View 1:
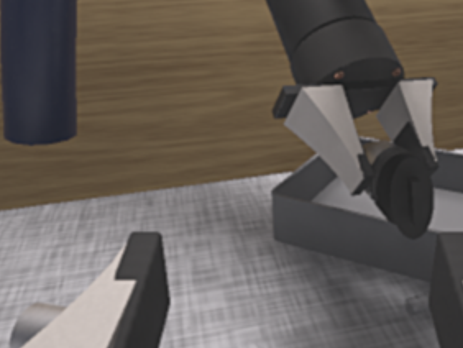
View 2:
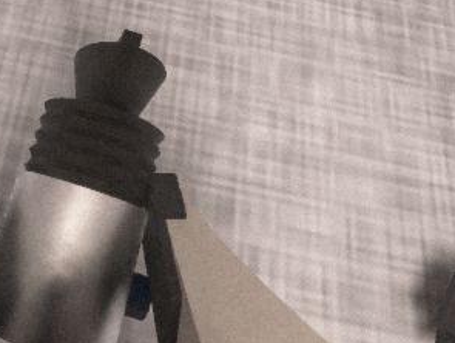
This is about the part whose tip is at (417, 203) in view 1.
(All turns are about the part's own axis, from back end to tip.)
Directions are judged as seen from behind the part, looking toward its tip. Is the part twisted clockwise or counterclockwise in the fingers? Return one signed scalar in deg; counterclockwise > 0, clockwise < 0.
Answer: -5
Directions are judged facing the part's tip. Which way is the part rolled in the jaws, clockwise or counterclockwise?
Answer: Counterclockwise
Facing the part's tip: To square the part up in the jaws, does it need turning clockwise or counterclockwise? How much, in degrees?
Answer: 5° clockwise
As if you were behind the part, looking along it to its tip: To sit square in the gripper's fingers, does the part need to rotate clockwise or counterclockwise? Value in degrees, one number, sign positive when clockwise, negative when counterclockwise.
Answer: -5
